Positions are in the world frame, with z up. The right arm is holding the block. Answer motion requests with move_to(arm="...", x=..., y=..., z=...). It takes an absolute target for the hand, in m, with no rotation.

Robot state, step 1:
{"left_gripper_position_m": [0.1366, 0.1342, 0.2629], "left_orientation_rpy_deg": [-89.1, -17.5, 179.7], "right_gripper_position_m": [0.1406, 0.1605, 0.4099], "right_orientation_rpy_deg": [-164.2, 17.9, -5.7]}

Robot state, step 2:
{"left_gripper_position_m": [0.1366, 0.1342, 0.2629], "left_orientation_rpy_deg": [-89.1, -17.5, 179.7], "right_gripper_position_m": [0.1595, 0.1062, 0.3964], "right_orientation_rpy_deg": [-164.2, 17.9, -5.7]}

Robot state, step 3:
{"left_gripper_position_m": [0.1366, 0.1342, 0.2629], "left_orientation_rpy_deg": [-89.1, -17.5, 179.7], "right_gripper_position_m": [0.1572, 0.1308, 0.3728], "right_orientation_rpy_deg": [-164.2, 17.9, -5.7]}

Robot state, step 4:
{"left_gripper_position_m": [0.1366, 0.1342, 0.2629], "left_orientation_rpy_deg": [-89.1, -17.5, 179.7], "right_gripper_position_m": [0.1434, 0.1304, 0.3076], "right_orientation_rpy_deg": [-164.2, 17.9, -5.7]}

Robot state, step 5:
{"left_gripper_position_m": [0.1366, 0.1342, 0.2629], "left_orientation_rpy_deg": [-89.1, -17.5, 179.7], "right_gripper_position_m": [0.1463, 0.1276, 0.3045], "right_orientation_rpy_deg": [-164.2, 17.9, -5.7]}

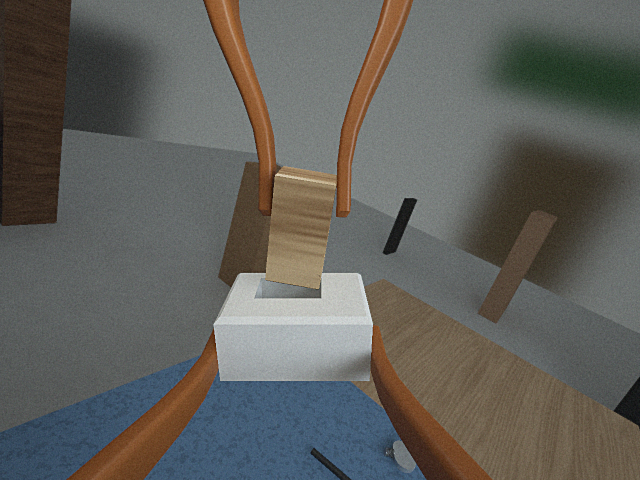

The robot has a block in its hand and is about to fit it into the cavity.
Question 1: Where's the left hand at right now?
[0.1366, 0.1342, 0.2629]
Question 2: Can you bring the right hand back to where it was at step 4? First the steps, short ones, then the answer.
Now at [0.1463, 0.1276, 0.3045]
Move by [-0.0029, 0.0028, 0.0031]
x: 0.1463 - 0.0029 = 0.1434
y: 0.1276 + 0.0028 = 0.1304
z: 0.3045 + 0.0031 = 0.3076
Answer: move_to(arm="right", x=0.1434, y=0.1304, z=0.3076)
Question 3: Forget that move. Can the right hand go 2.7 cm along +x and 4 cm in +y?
move_to(arm="right", x=0.1733, y=0.1676, z=0.3045)
